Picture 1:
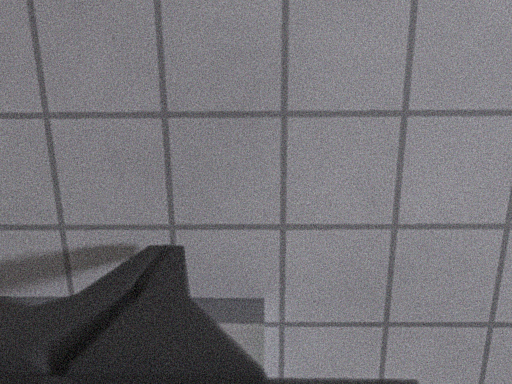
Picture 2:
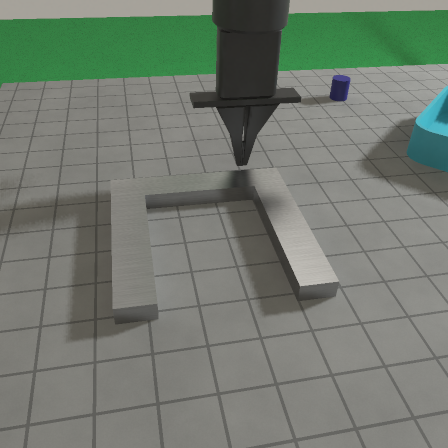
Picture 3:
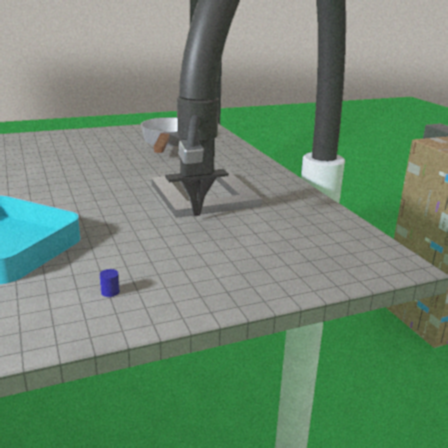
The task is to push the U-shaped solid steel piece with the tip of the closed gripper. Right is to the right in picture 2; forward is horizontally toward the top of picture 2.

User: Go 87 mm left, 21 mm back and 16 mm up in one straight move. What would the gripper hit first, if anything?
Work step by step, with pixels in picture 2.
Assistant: Path of the gripper's tip: (241, 164) to (152, 159)
Height above the table: 9 mm to 25 mm
Nothing is in the way.
Answer: Nothing
